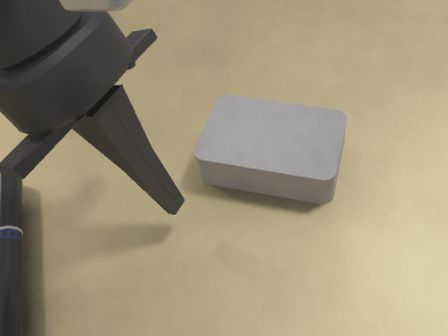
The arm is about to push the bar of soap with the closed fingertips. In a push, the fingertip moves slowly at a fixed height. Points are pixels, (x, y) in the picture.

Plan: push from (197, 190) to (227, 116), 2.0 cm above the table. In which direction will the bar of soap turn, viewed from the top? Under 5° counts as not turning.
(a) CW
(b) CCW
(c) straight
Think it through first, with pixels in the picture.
In the picture, it goes mostly up.
The center of mass is at (273, 146). Projected to the push's height, it's at (272, 138).
The push's line passes left of the center of mass.
Pushing up, left of the center of mass, turns it clockwise.
Answer: a
